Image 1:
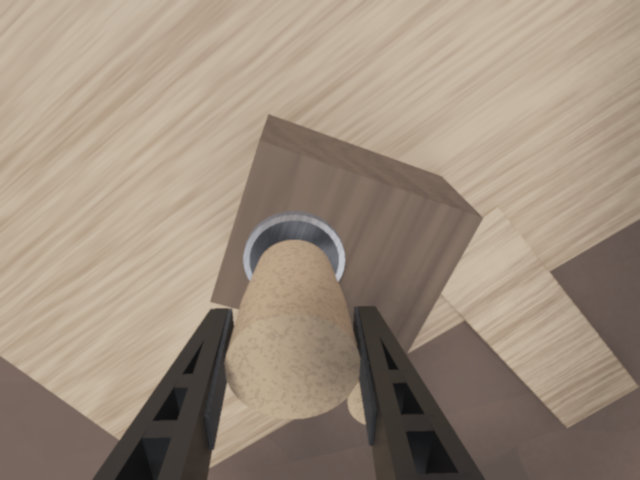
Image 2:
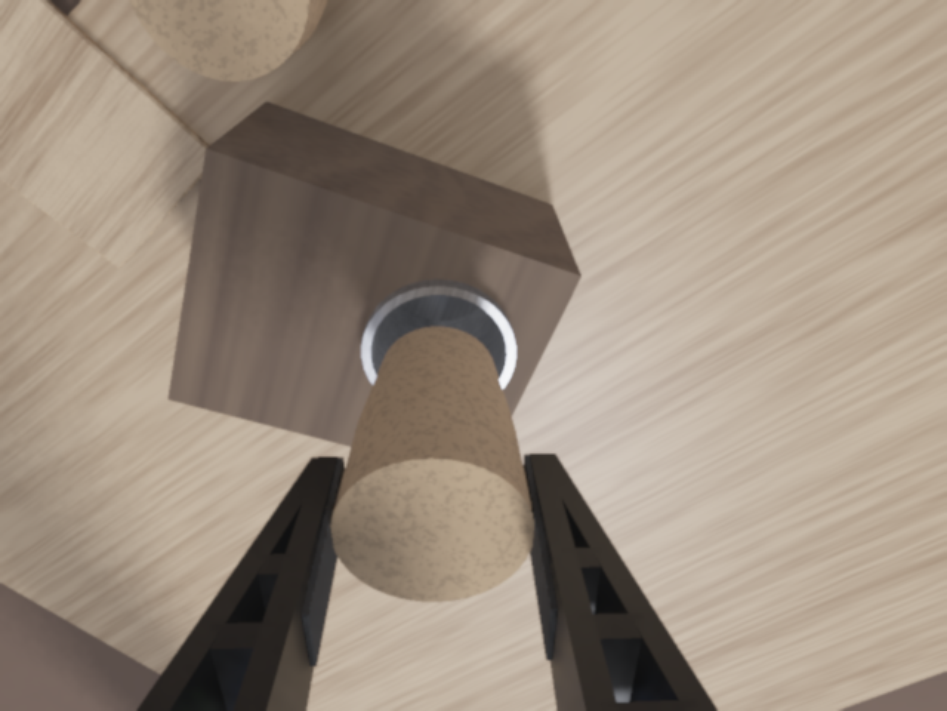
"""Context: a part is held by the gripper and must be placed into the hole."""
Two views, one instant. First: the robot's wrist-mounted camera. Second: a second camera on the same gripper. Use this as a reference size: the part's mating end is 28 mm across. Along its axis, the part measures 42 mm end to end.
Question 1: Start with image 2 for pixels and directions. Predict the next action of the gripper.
It's lined up and straight, so guide it straight in.
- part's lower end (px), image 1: (294, 273)
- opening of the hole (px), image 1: (294, 261)
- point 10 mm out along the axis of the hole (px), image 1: (294, 277)
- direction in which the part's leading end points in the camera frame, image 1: [-0.05, -0.43, 0.90]
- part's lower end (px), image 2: (438, 376)
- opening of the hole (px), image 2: (439, 356)
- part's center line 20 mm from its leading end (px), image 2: (436, 440)
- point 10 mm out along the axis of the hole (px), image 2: (438, 382)
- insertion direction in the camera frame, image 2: [-0.03, -0.53, 0.85]
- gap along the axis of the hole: 7.8 mm
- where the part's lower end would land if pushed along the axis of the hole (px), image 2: (439, 356)
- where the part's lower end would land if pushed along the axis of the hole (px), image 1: (294, 261)
